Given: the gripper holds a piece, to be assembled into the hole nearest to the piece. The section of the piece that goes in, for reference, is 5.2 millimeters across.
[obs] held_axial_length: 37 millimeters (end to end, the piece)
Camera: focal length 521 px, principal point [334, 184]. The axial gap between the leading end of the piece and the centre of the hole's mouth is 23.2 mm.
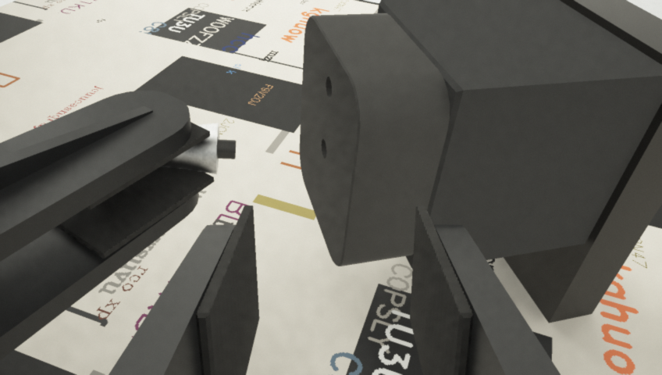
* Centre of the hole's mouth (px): [323, 148]
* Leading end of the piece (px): [235, 149]
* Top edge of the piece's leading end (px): [236, 140]
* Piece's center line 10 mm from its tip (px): [197, 147]
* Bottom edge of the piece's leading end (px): [235, 159]
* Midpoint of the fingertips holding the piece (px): [179, 139]
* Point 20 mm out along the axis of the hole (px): [250, 155]
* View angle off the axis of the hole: 75.9°
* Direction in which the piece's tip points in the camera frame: [0.98, 0.04, 0.18]
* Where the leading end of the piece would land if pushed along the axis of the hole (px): [319, 141]
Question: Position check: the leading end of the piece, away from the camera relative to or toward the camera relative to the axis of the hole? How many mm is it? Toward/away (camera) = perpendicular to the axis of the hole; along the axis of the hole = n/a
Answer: Away, 4.4 mm
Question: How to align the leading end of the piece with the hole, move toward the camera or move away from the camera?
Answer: Toward
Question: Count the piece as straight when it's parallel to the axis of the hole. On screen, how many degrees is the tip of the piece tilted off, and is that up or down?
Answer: 8.2°, down
